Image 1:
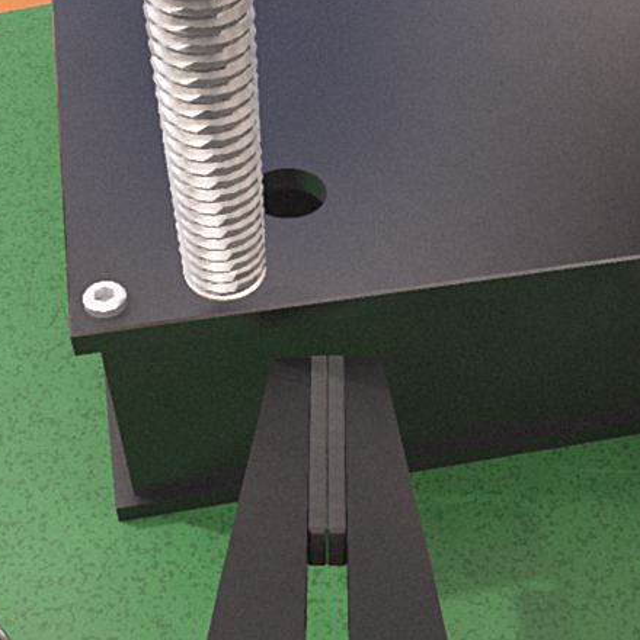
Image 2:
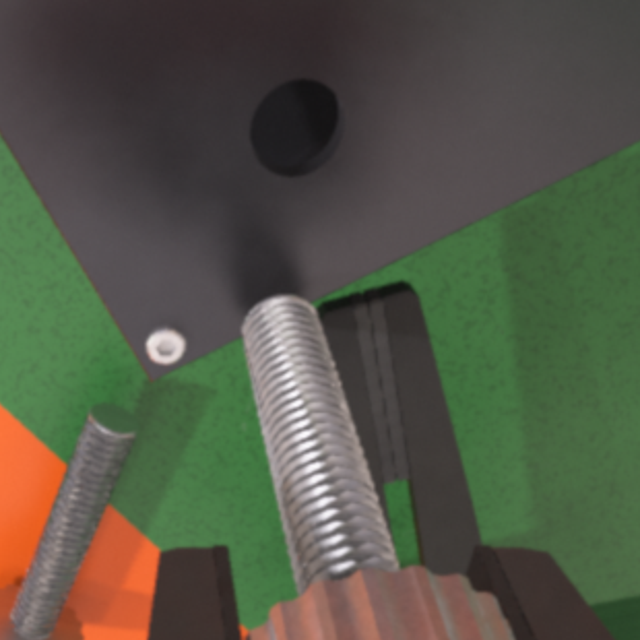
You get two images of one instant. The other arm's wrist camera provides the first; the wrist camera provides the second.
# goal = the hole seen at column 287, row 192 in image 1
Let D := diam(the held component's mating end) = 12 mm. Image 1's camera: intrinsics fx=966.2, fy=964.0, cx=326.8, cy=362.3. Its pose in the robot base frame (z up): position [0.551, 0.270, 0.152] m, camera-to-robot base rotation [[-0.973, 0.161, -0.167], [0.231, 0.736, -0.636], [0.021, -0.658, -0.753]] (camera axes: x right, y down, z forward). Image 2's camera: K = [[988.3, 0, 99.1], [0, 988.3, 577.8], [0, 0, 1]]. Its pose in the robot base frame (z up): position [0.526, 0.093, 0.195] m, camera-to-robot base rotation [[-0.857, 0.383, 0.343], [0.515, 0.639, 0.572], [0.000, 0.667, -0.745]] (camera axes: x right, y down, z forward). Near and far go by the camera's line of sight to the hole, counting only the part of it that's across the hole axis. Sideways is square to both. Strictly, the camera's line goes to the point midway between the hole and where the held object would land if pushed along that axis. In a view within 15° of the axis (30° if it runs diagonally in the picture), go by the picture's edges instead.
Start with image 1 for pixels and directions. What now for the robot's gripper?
Tilt the held component's back end 5° away from the camera, pivoting on its leading end. Shift the held component 10.1 mm right and 25.0 mm away from the camera. Then slide it straight in.
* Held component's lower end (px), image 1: (225, 272)
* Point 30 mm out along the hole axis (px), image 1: (285, 26)
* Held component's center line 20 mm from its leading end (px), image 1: (214, 166)
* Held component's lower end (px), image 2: (279, 327)
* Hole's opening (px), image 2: (297, 129)
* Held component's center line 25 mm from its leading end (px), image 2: (306, 428)
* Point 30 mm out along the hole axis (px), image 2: (335, 213)
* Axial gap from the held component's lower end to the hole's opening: 6.2 mm
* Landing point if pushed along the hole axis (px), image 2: (274, 308)
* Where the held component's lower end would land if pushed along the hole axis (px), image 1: (227, 302)
